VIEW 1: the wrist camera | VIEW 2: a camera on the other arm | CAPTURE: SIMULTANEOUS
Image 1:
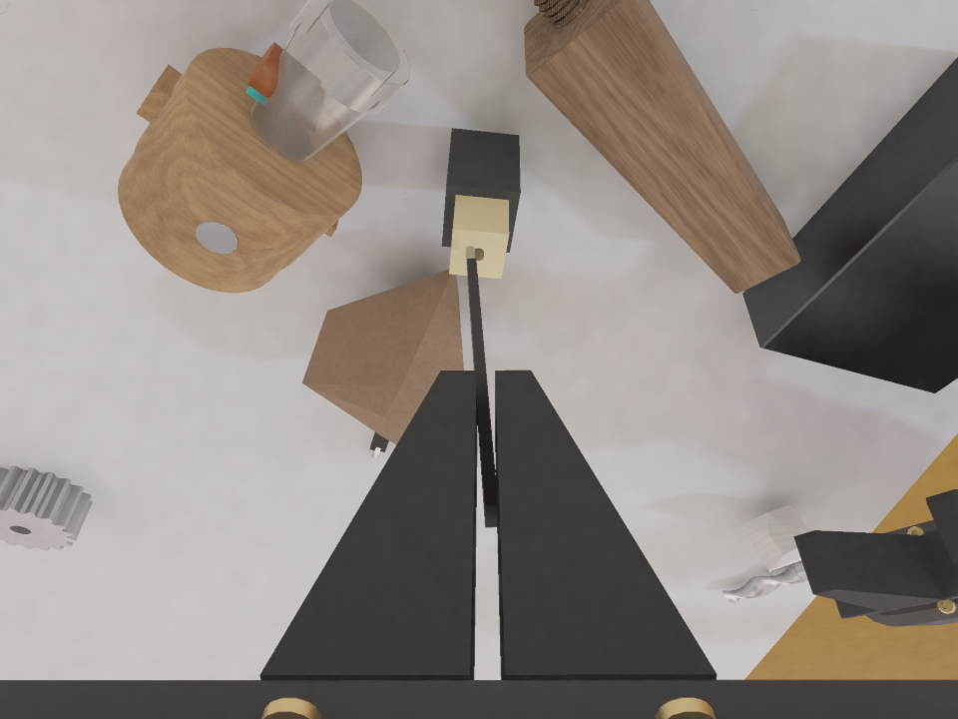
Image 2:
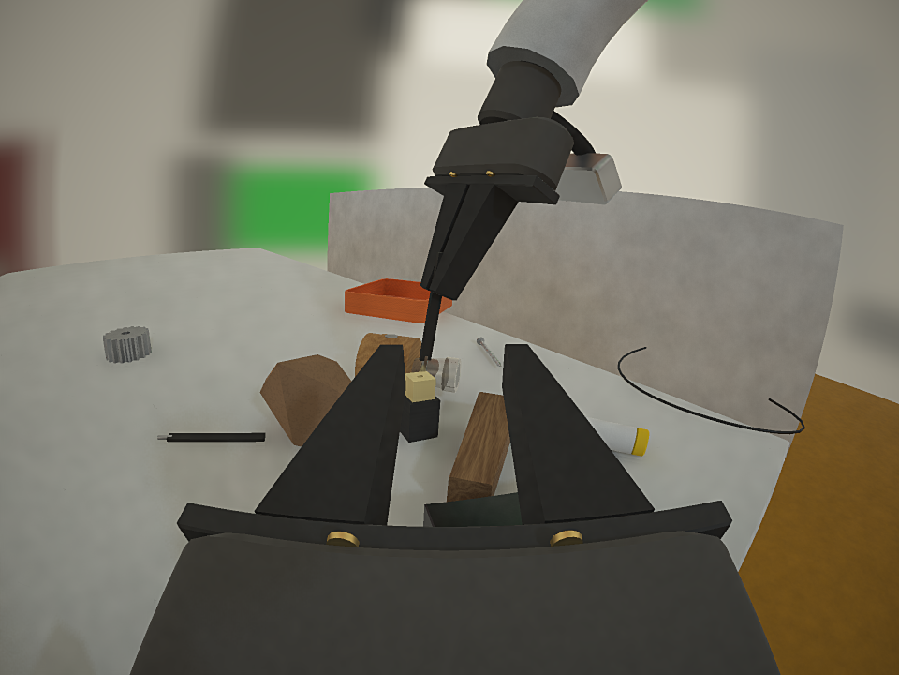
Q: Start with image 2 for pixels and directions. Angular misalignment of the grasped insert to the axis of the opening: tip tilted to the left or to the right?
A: Left
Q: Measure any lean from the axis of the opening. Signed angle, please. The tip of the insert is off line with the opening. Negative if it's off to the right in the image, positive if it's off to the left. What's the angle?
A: 5.9°
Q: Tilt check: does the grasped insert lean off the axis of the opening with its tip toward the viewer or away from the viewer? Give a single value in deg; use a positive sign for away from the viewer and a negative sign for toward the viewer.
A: 2.1
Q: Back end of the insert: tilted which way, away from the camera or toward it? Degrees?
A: Toward the camera, 2.1°
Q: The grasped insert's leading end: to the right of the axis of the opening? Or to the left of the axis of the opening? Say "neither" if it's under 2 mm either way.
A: neither
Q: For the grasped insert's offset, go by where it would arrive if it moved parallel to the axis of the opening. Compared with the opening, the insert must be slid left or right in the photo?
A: Left
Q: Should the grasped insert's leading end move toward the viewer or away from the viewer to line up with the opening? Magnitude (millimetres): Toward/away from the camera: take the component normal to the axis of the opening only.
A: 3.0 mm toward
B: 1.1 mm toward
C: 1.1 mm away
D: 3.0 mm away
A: A
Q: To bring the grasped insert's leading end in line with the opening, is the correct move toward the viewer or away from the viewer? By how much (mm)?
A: Toward, 3.0 mm
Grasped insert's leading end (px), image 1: (470, 251)
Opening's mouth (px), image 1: (478, 254)
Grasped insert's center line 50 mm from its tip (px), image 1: (483, 418)
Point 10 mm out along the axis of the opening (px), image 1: (476, 283)
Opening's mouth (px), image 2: (420, 376)
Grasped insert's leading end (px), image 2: (423, 371)
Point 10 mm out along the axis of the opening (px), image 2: (421, 360)
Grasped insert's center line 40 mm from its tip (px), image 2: (434, 306)
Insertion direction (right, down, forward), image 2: [-0.07, 0.96, 0.28]
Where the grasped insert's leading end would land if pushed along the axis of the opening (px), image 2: (422, 374)
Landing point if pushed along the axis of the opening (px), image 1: (470, 245)
